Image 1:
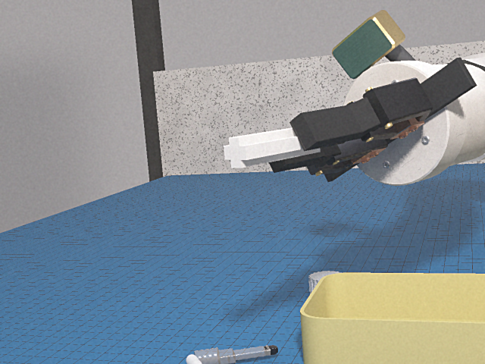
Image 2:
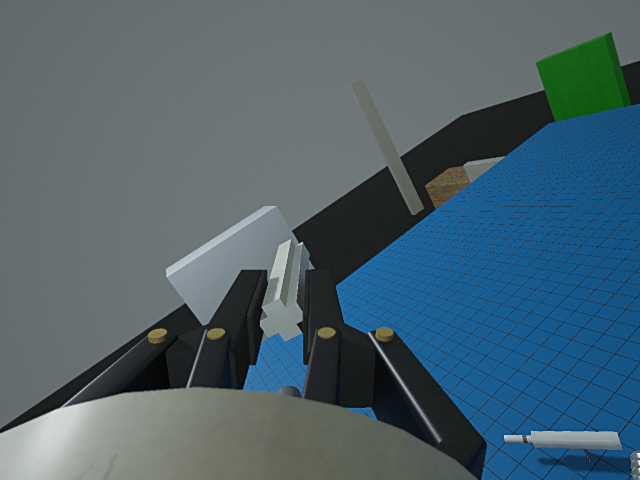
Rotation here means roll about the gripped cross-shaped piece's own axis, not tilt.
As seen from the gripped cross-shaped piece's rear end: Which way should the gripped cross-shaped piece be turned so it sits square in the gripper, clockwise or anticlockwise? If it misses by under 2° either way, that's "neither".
clockwise

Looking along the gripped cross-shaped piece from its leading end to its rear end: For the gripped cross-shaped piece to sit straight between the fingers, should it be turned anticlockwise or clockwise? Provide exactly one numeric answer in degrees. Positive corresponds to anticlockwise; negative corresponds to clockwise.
29.0

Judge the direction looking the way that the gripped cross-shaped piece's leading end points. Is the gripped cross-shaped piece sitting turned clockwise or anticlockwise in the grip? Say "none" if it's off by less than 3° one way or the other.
anticlockwise

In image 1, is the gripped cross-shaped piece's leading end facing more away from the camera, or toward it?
toward
